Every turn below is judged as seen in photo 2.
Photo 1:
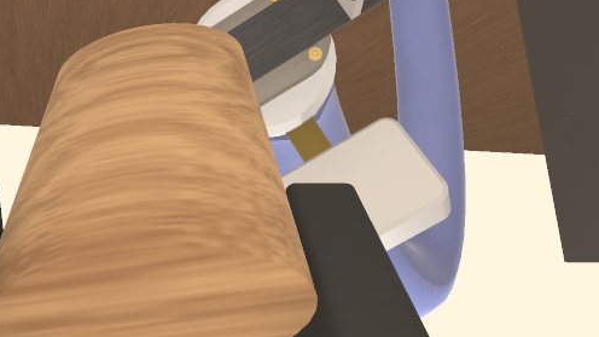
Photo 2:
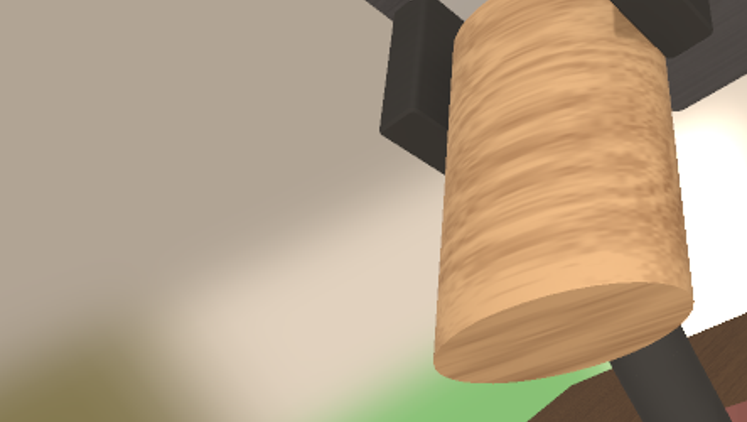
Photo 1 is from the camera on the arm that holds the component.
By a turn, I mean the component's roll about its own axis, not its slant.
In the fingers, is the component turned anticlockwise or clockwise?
clockwise
